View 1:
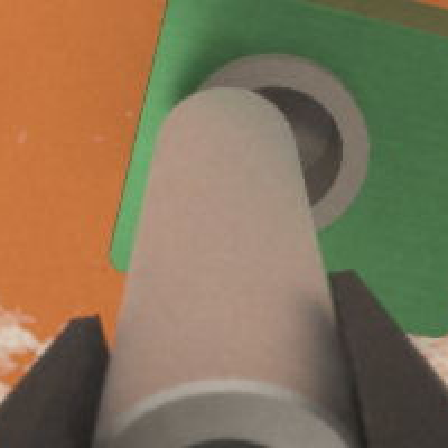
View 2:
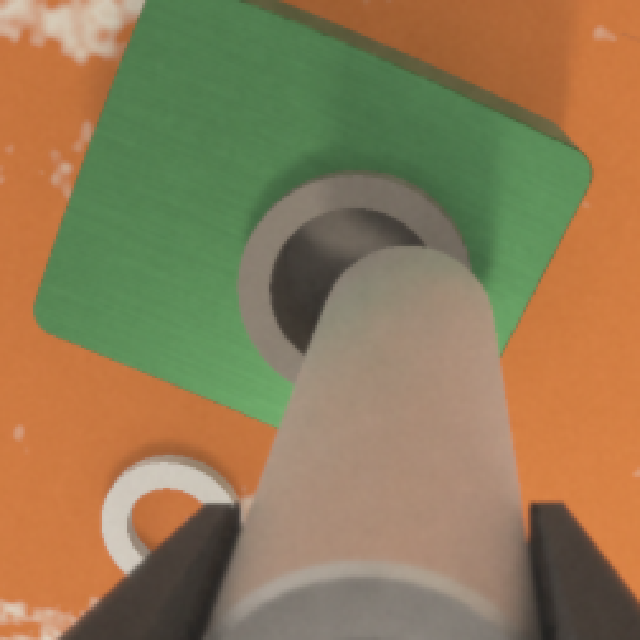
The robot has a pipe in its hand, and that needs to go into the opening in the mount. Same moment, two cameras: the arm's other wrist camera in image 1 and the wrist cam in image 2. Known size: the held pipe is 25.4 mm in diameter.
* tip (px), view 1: [225, 155]
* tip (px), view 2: [407, 329]
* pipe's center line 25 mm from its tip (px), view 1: [225, 206]
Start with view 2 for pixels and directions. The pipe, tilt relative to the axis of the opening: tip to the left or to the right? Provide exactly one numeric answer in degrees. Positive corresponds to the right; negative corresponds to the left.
0
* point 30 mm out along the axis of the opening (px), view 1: [282, 213]
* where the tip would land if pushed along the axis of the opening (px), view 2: [409, 316]
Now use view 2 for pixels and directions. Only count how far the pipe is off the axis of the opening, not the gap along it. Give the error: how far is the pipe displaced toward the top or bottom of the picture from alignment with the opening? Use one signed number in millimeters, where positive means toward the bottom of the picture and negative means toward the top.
+4.0 mm
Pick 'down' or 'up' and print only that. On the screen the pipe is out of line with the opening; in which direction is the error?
down
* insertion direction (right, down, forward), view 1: [0.00, -0.21, 0.98]
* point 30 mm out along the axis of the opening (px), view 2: [337, 348]
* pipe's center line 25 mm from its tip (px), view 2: [402, 383]
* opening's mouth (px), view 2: [354, 291]
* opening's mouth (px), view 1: [273, 154]
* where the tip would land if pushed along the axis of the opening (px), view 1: [225, 142]
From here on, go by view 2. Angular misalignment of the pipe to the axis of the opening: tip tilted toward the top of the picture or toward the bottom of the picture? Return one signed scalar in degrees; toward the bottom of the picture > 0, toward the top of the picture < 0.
0
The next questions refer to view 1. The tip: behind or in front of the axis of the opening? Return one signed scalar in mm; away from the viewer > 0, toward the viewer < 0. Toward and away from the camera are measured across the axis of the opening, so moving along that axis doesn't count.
-3.0
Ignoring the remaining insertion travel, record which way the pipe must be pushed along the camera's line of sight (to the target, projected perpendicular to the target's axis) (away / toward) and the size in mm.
Away, 3.0 mm
